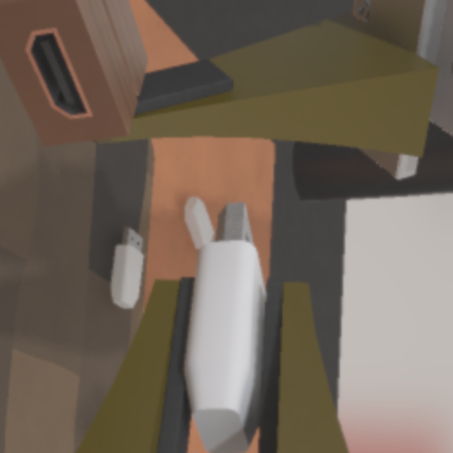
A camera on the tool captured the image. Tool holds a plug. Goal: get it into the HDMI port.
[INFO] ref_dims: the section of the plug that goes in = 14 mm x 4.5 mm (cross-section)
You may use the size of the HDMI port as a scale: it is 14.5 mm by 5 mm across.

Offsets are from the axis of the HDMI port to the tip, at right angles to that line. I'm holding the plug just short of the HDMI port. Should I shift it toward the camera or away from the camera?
I should shift it toward the camera.
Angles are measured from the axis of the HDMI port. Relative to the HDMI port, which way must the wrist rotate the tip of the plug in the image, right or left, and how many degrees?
Right, 2 degrees
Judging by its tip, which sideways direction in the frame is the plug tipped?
Left
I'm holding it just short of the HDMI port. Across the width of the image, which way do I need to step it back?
To the left.
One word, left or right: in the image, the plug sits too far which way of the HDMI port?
right
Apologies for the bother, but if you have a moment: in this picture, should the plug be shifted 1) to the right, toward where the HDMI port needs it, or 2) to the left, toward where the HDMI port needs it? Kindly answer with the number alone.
2
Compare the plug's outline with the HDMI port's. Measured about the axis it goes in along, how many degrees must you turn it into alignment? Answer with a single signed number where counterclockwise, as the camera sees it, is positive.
+3 degrees
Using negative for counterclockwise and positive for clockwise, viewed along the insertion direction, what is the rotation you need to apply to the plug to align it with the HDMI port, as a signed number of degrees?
-3°
